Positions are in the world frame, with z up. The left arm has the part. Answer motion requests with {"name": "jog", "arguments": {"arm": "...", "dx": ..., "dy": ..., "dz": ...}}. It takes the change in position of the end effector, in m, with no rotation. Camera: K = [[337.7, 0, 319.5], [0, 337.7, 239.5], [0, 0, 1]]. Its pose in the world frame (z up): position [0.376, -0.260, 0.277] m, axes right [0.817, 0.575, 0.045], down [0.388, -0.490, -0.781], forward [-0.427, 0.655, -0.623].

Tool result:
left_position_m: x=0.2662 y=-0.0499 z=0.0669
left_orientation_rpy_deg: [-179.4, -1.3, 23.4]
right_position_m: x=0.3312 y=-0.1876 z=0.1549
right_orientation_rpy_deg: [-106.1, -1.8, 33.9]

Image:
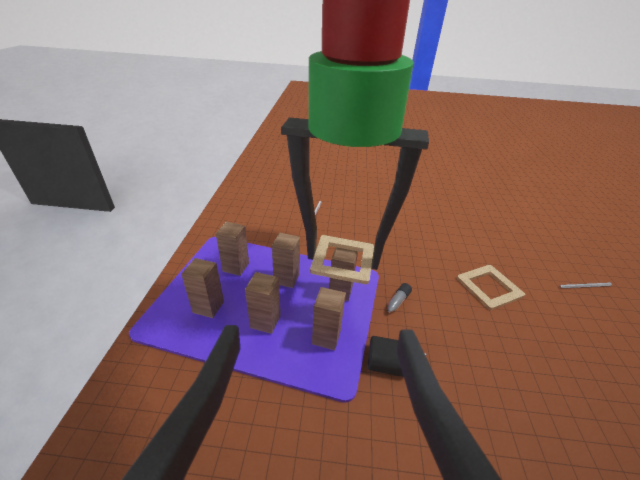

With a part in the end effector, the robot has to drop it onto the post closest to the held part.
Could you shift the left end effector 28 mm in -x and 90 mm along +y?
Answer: {"name": "jog", "arguments": {"arm": "left", "dx": -0.0280, "dy": 0.0900, "dz": 0.0000}}
